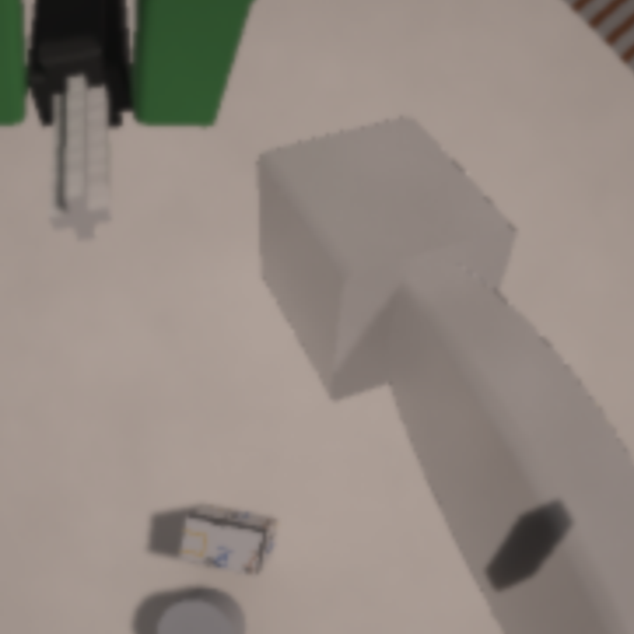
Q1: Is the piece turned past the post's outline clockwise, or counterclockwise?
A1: clockwise
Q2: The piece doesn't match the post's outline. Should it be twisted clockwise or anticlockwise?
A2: anticlockwise
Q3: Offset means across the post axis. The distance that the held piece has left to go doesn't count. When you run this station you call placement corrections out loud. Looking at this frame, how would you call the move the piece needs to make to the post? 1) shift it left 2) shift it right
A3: 1
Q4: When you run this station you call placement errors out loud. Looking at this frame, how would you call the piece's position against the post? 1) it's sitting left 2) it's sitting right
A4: 2
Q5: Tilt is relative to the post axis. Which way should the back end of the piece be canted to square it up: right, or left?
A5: It should be canted left.
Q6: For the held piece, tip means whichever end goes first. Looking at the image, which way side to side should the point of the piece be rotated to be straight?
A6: Right
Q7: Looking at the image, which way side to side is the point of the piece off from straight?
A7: Left
